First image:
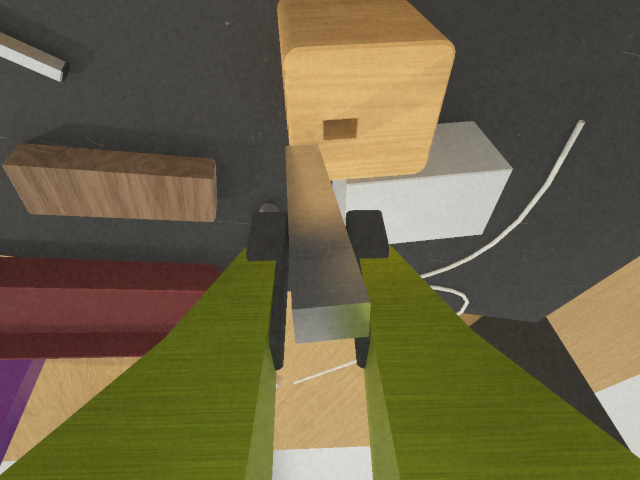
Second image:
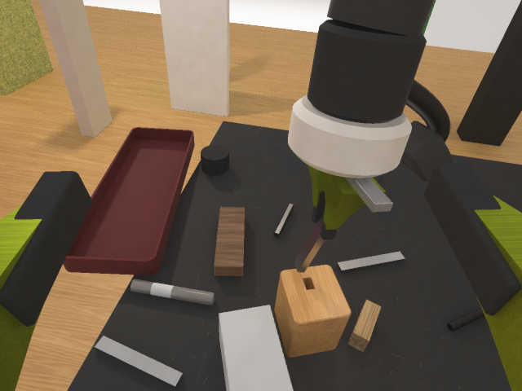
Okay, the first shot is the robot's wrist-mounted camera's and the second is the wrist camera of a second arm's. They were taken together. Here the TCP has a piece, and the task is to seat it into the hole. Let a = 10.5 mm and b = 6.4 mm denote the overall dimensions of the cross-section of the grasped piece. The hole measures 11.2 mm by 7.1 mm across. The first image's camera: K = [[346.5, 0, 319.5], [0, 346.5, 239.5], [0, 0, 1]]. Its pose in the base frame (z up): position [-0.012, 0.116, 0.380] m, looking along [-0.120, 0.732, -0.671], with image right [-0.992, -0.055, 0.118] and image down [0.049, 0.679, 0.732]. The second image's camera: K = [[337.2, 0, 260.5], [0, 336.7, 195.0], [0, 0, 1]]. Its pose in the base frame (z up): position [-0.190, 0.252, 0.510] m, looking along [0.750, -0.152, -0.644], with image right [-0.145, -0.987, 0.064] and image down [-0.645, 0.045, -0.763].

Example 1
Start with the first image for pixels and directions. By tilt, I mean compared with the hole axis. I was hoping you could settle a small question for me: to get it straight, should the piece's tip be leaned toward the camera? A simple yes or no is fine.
Yes
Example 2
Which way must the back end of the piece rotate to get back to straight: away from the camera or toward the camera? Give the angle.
Away from the camera, 16°
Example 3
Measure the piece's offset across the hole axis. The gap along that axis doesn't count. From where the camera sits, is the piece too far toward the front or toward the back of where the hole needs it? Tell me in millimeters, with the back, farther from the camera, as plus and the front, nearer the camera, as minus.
+2.5 mm
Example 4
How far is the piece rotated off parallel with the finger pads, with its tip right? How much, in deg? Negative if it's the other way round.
-5
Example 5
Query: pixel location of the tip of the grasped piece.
(302, 155)
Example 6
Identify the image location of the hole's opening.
(340, 130)
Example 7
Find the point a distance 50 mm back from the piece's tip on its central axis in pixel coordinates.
(315, 229)
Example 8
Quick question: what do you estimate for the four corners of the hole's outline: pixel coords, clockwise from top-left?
(323, 121), (358, 118), (356, 138), (323, 140)
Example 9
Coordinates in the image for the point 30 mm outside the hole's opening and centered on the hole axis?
(357, 187)
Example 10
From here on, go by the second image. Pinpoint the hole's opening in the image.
(308, 283)
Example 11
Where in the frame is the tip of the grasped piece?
(299, 267)
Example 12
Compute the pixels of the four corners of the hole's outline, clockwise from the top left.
(302, 278), (310, 277), (315, 288), (306, 289)
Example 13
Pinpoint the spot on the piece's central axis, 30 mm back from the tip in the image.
(314, 242)
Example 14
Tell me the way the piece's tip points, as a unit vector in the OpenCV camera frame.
[-0.34, 0.76, 0.55]
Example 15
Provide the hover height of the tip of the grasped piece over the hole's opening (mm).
5.1 mm
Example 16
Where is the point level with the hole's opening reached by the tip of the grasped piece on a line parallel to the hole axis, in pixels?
(298, 271)
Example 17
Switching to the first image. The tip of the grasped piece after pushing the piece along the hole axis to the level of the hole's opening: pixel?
(300, 146)
